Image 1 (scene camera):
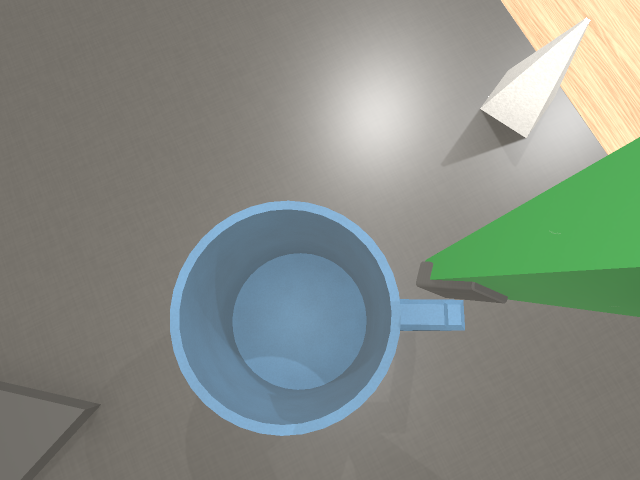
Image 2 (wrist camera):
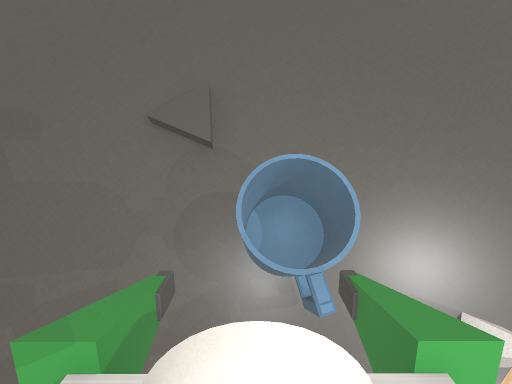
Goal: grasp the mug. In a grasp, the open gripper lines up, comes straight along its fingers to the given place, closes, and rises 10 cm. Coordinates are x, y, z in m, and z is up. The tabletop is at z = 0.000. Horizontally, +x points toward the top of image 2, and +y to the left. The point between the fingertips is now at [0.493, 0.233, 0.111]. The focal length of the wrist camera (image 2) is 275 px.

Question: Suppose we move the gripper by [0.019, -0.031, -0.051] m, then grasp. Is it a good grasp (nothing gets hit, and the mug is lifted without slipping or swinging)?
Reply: Yes

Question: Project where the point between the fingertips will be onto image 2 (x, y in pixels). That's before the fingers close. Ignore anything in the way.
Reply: [296, 255]

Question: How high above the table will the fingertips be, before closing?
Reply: 0.060 m
